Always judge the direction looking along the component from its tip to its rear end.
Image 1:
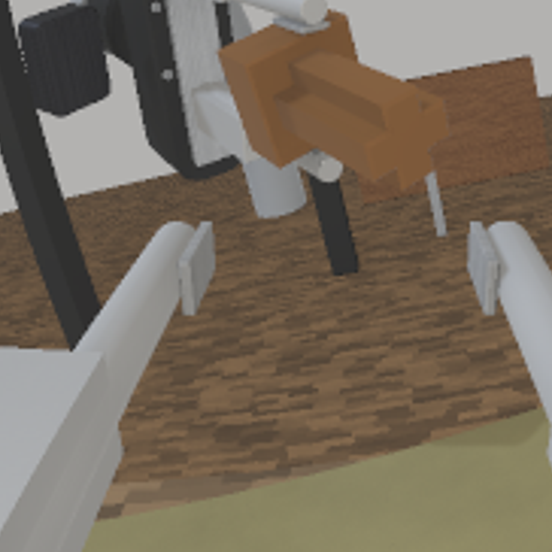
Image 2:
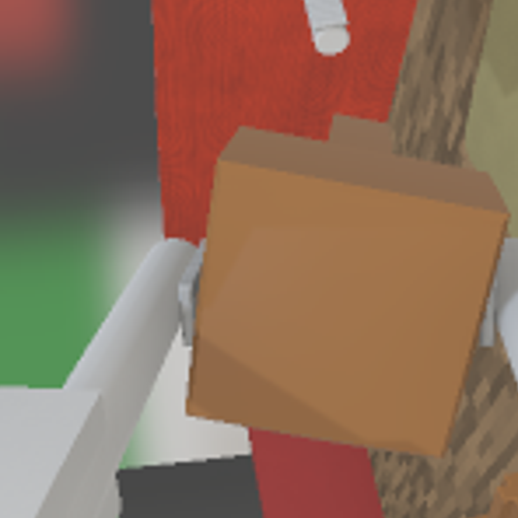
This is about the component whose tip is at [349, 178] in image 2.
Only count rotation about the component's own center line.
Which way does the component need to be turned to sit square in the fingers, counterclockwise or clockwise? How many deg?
clockwise, 11°
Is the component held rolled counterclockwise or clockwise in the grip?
counterclockwise
